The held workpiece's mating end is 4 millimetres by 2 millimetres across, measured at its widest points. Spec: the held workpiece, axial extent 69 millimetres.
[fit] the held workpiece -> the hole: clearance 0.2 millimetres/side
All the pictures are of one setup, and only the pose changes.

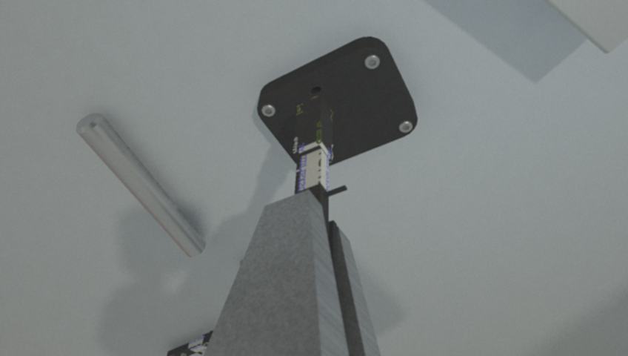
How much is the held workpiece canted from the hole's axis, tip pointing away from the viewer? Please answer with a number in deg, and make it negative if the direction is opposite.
0
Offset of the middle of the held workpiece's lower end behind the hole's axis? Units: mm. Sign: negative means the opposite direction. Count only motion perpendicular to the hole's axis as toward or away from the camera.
0.0
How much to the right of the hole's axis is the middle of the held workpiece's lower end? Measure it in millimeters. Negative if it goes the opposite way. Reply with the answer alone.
0.0
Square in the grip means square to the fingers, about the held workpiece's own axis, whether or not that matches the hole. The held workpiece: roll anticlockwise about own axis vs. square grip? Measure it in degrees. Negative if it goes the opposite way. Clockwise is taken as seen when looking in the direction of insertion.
0
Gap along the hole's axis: 5.2 mm

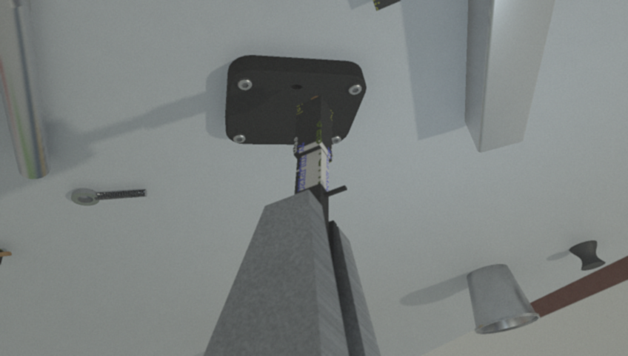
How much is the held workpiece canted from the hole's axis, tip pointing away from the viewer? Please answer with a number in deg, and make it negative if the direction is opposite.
14
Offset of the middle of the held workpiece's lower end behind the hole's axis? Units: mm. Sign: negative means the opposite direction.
-4.6
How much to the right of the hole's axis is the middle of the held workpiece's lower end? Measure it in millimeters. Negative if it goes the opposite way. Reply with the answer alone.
5.8
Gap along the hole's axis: 11.4 mm
